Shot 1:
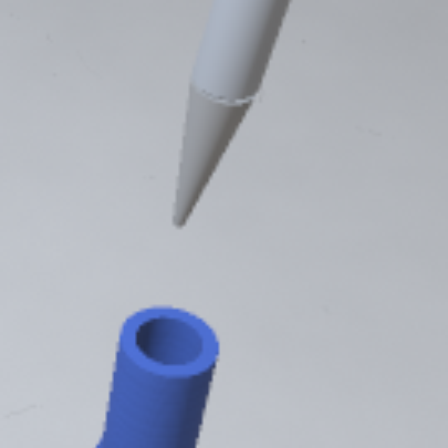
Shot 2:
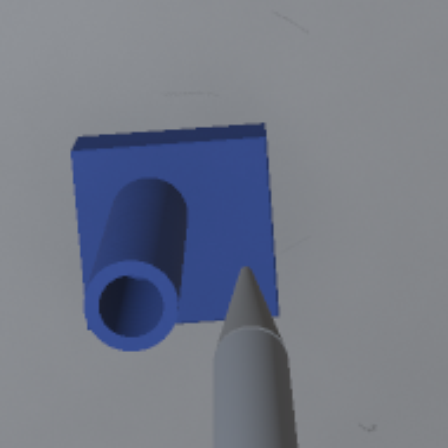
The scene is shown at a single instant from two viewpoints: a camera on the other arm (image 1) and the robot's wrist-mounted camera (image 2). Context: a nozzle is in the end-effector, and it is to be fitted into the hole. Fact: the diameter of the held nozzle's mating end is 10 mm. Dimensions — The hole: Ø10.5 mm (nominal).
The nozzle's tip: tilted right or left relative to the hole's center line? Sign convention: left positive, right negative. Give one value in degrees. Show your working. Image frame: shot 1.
Tip at [178, 222]
30 mm back along its center line: [224, 83]
If it were straight, that would be at [206, 77]
The difference has a component of 18.3 px right
At about 6.85 px/mm, that's 18.3 / 6.85 = 2.7 mm
Its back end leans asin(2.7 / 30) = 5° that way, so its tip points left
=> 5
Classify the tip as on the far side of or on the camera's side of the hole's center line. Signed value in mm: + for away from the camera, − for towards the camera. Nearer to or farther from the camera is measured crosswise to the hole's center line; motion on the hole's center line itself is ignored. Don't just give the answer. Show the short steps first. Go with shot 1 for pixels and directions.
Shot 1: tip at [178, 222], hole at [169, 341]
Shot 2: tip at [246, 272], hole at [131, 306]
Let g be the gap along the axis, d the offset away from shot 1's camera, and s the offset to the right in shot 1
s ≈ -2.1 mm
In shot 1 it looks 19.6 mm out along the axis: 0.7 g + 0.71 d = 19.6
In shot 2 it looks 16.5 mm across the axis (right is positive): 0.88 d + 0.48 s = 16.5
Solving: g = 7.8 mm, d = 19.9 mm
=> 19.9
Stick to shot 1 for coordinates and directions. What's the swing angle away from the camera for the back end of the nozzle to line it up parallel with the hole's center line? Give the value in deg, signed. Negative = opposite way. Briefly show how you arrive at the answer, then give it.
Tip at [178, 222]
30 mm back along its center line: [224, 83]
If it were straight, that would be at [206, 77]
The difference has a component of 2.3 px towards the camera
At about 3.83 px/mm, that's 2.3 / 3.83 = 0.6 mm
Its back end leans asin(0.6 / 30) = 1° that way, so its tip points away from the camera
=> 1
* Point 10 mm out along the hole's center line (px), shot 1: [178, 297]
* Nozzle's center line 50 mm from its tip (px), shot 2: [254, 434]
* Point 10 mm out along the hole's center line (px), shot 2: [126, 327]
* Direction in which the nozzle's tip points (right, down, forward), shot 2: [-0.01, -0.26, 0.97]
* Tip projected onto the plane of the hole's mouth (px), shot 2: [245, 258]
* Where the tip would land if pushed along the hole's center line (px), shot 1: [172, 255]
